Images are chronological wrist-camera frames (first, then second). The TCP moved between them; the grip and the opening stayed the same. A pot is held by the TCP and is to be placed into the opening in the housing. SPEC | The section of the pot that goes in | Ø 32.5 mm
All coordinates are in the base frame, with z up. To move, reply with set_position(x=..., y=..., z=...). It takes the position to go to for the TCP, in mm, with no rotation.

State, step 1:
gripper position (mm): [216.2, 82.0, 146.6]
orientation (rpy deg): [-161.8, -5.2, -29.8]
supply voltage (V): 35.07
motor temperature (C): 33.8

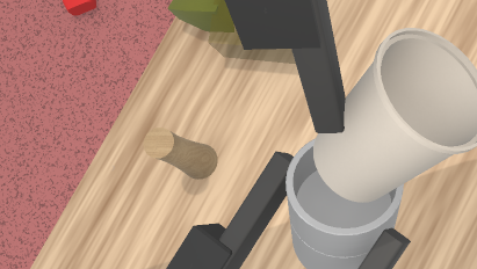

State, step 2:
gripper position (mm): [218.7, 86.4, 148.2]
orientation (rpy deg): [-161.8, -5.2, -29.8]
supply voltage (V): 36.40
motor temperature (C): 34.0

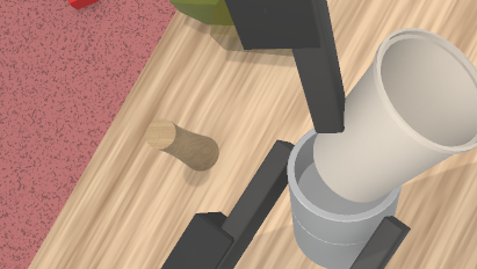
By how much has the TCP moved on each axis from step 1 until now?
[2.5, 4.4, 1.6]
